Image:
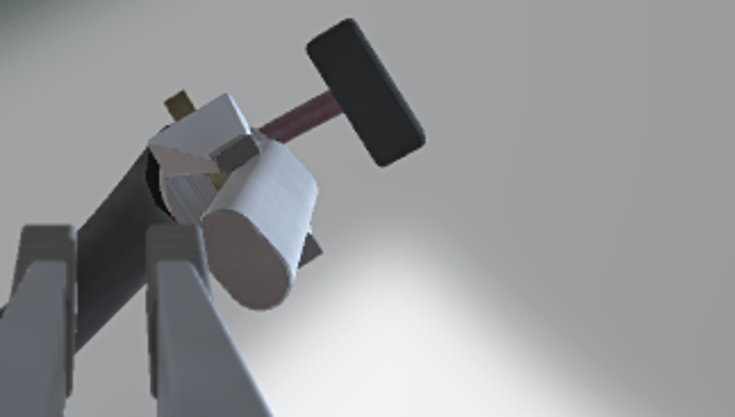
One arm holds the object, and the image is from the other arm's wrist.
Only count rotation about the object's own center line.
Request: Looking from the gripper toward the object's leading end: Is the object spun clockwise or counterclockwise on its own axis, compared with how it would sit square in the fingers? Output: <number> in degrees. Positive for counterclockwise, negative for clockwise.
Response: -11

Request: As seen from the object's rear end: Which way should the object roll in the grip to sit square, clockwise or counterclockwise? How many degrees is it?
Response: counterclockwise, 11°

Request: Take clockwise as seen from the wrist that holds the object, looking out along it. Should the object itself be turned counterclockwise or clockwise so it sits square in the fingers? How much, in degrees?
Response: counterclockwise, 11°

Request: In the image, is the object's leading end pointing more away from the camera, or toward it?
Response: toward
